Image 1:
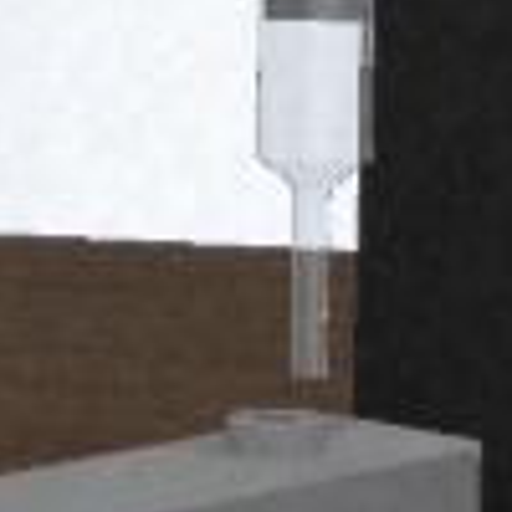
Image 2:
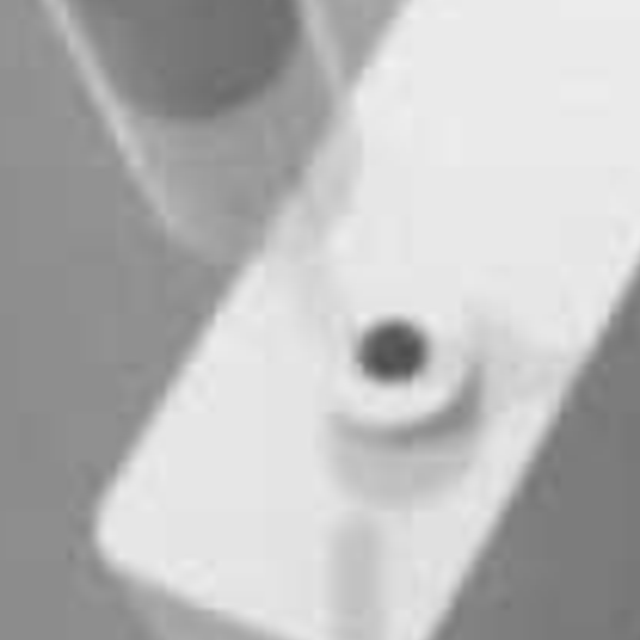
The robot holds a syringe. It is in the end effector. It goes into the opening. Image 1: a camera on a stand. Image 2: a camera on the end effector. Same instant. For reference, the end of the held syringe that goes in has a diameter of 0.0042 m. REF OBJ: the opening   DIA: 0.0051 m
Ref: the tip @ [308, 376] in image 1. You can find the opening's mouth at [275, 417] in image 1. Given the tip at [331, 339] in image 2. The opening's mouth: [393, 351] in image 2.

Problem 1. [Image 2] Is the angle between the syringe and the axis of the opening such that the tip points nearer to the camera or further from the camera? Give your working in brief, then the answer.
If it were straight, the syringe would be seen about 32° from end-on
It's seen about 27° from end-on
Its top leans 32 - 27 = 5° nearer to the camera, so its tip points further from the camera
Final answer: further
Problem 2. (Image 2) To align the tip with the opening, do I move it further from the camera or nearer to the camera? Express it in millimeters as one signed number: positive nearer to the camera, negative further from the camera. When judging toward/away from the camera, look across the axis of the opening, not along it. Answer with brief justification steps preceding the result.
Image 2: tip at [331, 339], opening at [393, 351]
Image 1: tip at [308, 376], opening at [275, 417]
Let g be the gap along the axis, d the offset away from image 2's camera, and s the offset to the right in image 2
s ≈ -3.4 mm
In image 2 it looks 2.0 mm out along the axis: 0.52 g + 0.85 d + 0.02 s = 2.0
In image 1 it looks 4.5 mm out along the axis: 0.98 g - 0.19 d - 0.02 s = 4.5
Solving: g = 4.5 mm, d = -0.3 mm
Final answer: -0.3
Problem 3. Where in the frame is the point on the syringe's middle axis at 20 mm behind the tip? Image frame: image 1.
[312, 189]
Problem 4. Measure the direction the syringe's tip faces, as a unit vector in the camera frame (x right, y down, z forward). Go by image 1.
[-0.02, 1.00, -0.03]
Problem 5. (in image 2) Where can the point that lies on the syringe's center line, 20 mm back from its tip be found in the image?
[268, 192]
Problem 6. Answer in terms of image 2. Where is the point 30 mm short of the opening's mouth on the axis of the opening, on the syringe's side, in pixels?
[297, 86]
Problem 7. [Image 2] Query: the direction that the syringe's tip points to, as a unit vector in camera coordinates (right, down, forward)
[0.12, 0.31, 0.94]
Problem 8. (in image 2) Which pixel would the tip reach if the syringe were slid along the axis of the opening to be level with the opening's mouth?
[345, 373]
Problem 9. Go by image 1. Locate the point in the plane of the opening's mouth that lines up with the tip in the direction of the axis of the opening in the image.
[307, 417]
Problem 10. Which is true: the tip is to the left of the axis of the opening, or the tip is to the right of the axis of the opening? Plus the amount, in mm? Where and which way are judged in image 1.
3.4 mm right
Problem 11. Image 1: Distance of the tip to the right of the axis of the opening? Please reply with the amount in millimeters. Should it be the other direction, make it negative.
3.4
